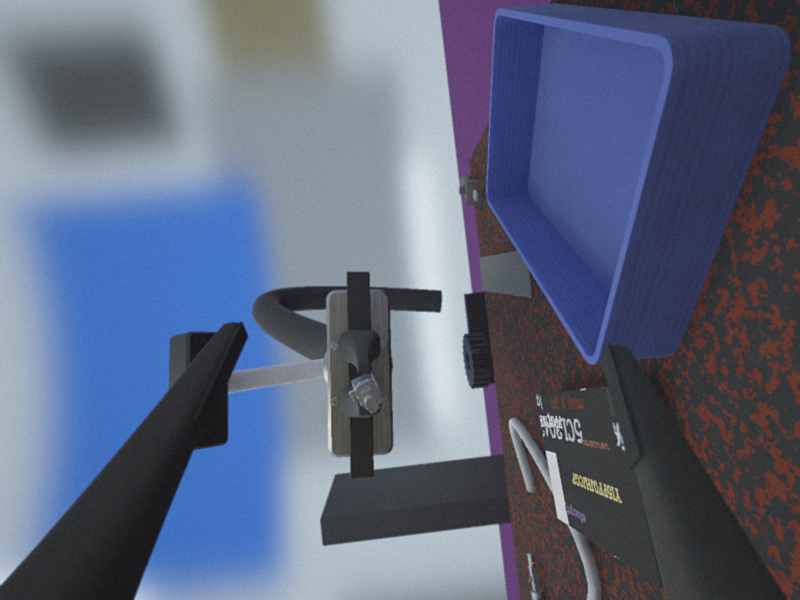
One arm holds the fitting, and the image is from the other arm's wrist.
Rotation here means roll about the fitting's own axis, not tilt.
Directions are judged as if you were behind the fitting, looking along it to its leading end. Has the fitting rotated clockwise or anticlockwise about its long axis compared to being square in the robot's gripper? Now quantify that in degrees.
26 degrees clockwise
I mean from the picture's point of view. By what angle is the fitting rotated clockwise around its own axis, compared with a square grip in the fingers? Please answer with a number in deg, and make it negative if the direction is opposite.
-26
